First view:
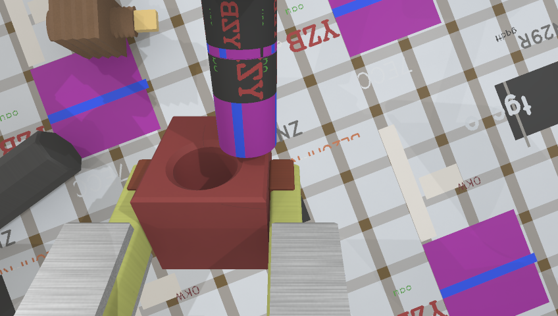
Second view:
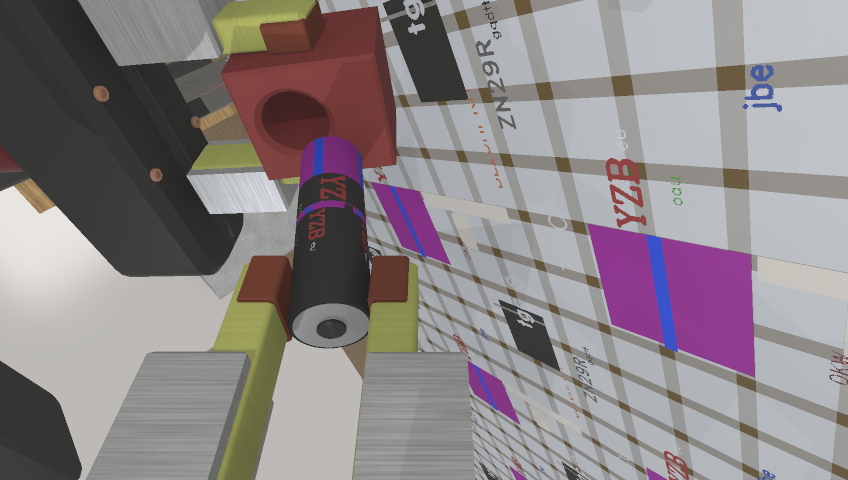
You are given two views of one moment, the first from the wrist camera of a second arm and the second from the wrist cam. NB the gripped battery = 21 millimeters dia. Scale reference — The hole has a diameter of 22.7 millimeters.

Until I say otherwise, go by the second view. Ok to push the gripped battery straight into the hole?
No. Tilt the gripped battery's back end 5 deg left, pivoting on its tip. Move the gripped battery 14 mm left and 9 mm toward the camera. Then guide it straight in.
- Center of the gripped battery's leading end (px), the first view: [248, 142]
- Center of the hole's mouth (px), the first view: [204, 162]
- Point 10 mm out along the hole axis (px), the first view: [199, 139]
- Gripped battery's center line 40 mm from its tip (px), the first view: [241, 27]
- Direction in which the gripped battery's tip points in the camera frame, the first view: [-0.01, 0.82, 0.57]
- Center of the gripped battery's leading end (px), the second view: [331, 160]
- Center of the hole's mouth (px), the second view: [295, 125]
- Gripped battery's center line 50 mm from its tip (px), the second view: [331, 266]
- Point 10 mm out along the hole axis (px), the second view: [290, 142]
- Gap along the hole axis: 2 mm
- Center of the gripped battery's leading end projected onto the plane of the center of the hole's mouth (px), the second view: [332, 157]
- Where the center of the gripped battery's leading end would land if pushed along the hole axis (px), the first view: [248, 146]
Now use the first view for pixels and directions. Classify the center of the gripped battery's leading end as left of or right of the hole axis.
Right
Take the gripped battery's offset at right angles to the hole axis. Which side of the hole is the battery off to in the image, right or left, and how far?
Right, 16 mm
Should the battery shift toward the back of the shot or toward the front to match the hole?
Toward the front
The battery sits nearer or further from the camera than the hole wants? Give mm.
Further, 5 mm.
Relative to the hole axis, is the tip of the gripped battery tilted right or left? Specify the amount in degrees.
Left, 2 deg
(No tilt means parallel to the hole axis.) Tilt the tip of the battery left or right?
Right
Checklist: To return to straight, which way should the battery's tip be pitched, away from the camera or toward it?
The tip should be pitched 5° away from the camera.
